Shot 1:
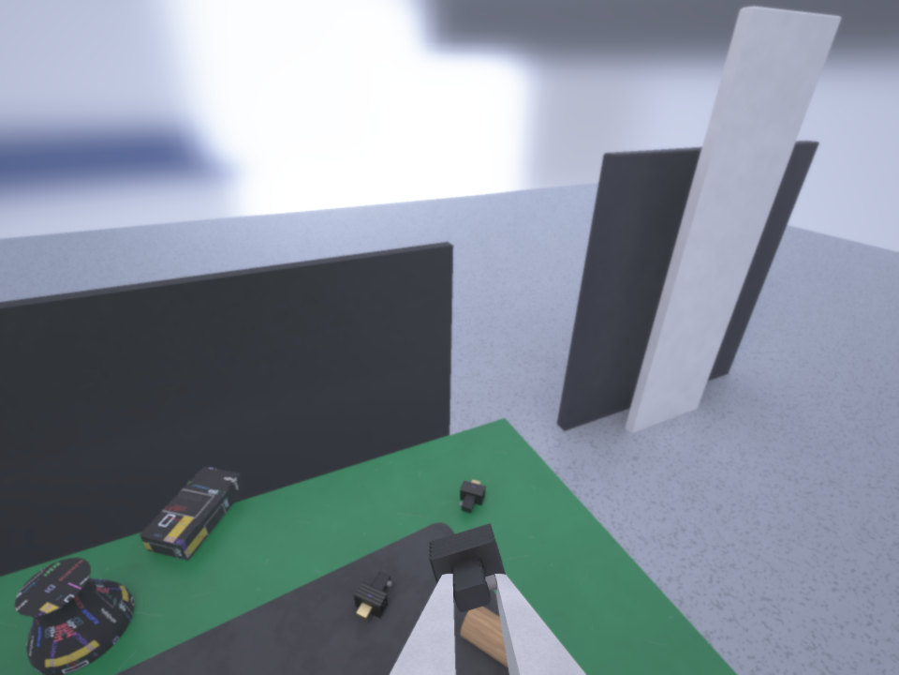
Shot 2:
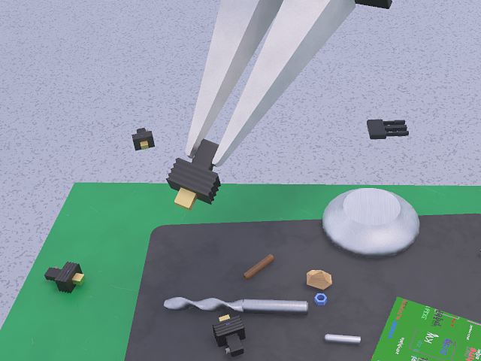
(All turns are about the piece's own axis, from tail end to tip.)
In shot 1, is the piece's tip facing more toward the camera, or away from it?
away
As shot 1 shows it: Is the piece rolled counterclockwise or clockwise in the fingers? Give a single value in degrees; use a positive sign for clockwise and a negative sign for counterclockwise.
-16
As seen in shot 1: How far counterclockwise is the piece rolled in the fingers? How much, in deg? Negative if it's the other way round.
+16
